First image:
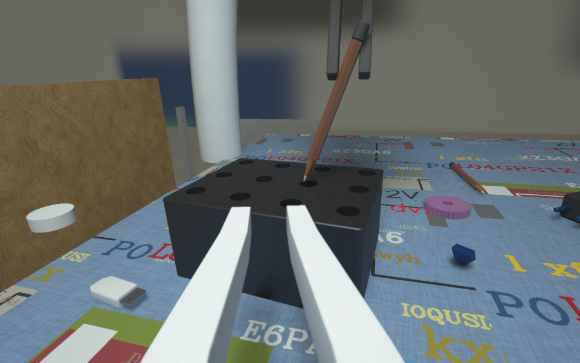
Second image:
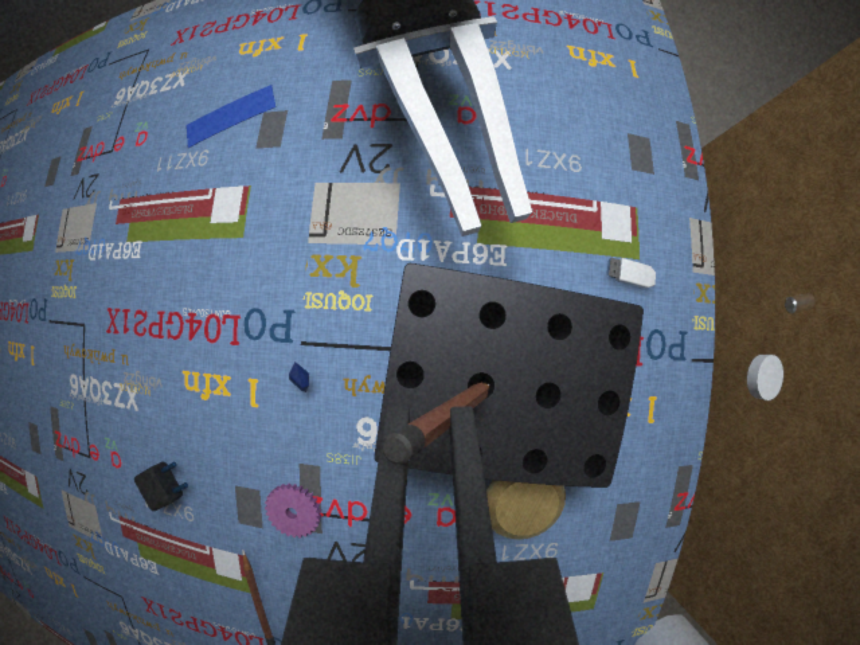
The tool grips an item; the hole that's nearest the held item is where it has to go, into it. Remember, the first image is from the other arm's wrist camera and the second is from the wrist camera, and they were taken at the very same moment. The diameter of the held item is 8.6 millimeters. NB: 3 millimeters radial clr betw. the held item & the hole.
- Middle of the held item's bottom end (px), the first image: (304,181)
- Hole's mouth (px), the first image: (308,183)
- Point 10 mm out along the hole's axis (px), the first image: (308,171)
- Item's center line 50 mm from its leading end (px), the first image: (327,118)
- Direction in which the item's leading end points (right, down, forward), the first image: [-0.31, 0.87, 0.38]
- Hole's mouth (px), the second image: (481,386)
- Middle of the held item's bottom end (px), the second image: (488,385)
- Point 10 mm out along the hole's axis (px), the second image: (483,388)
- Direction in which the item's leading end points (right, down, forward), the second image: [0.35, 0.01, 0.94]
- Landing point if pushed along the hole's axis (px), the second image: (487,384)
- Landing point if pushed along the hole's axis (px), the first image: (304,183)

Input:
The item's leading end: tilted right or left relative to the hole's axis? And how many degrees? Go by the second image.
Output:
Right, 20 degrees

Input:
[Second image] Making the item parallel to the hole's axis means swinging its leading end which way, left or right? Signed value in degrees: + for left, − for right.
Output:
20

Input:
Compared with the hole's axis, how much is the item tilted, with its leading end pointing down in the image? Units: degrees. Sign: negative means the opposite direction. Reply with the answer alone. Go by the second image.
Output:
-1

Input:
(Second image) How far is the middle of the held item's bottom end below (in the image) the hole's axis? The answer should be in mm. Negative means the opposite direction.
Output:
-1

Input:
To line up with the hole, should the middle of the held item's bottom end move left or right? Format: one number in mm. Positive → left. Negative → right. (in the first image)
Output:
-4

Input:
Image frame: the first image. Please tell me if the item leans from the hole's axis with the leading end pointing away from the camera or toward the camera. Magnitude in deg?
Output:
Away, 2 degrees

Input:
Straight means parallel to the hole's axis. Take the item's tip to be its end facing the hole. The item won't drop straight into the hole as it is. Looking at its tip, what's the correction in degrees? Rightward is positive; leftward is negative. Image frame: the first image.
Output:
+20°

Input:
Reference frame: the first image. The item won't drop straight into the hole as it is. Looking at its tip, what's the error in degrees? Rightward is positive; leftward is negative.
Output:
-20°
